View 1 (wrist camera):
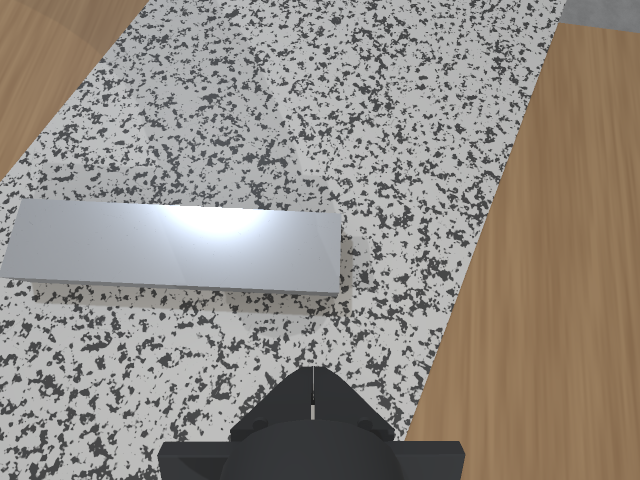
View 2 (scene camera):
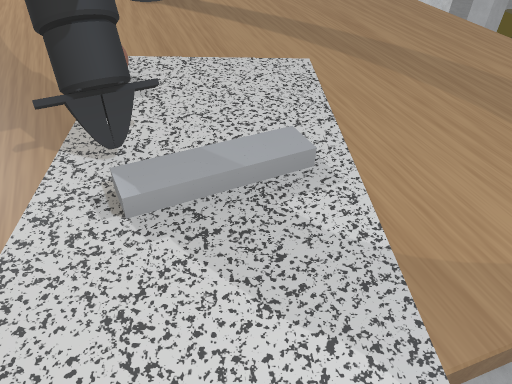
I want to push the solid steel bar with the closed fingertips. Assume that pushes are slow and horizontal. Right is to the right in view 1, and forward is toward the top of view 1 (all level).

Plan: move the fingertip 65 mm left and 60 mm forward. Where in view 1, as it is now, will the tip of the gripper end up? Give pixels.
(193, 250)

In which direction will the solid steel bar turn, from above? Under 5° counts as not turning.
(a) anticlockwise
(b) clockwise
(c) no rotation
a
